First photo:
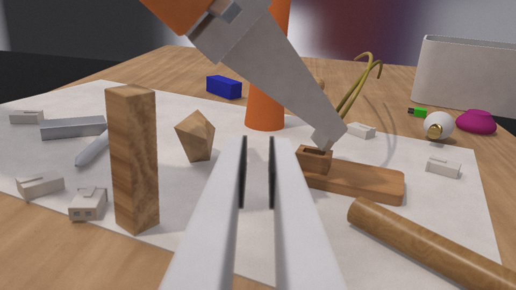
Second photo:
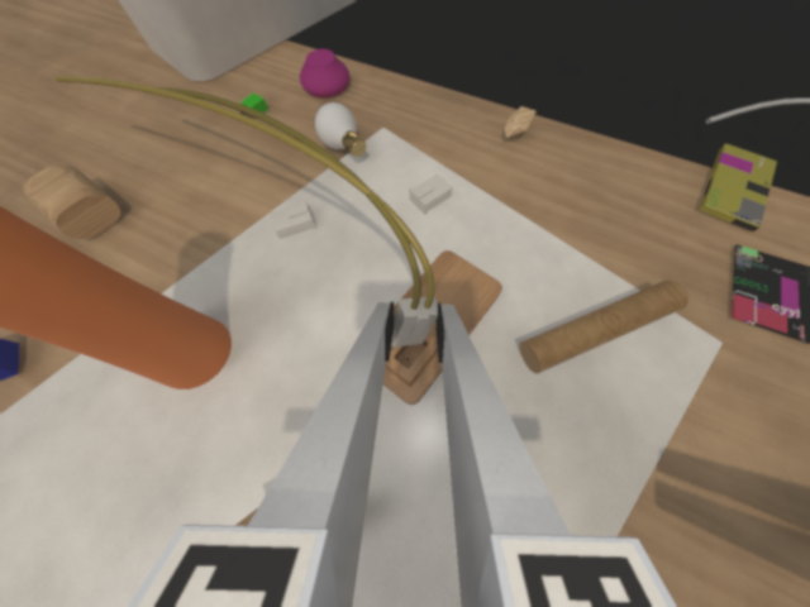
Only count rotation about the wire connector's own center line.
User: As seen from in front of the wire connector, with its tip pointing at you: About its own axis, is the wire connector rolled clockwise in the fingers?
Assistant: Yes
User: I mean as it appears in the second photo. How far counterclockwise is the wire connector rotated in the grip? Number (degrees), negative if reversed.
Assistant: 20
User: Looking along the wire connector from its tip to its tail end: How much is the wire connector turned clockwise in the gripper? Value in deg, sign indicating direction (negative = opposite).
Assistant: 20
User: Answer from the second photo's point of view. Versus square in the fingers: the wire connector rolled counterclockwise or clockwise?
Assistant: Counterclockwise
